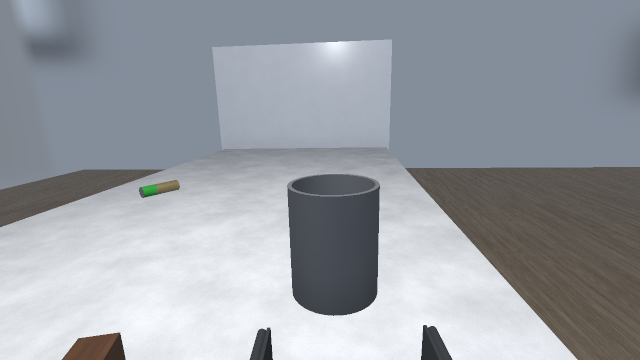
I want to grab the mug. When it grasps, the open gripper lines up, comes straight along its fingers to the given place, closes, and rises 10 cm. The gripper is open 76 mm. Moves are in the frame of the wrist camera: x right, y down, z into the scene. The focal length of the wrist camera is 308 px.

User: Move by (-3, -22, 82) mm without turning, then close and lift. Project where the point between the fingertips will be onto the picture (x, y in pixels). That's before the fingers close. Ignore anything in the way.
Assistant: (333, 260)

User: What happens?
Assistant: A finger catches its edge, and pushes it aside.

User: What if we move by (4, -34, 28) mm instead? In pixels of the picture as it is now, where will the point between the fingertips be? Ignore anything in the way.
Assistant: (349, 263)

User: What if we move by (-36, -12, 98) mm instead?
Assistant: (292, 266)

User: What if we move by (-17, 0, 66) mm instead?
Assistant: (315, 296)

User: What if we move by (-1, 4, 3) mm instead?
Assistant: (343, 350)
